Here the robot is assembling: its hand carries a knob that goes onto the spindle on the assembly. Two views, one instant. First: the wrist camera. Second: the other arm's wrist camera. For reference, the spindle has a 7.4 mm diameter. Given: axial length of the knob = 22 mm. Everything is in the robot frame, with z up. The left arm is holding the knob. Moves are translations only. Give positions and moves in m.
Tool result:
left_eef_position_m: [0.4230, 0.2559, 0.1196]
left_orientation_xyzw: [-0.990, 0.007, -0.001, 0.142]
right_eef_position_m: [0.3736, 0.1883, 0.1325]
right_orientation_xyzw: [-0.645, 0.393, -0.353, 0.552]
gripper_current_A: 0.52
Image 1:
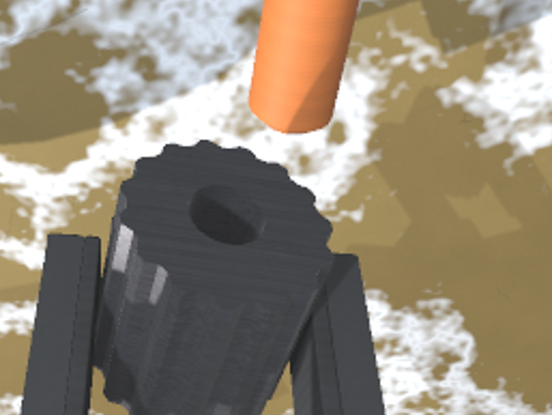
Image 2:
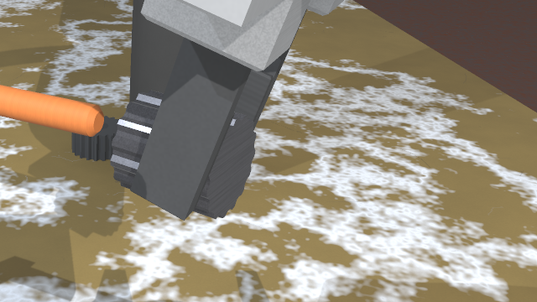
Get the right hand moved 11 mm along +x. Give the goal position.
[0.3846, 0.1883, 0.1325]
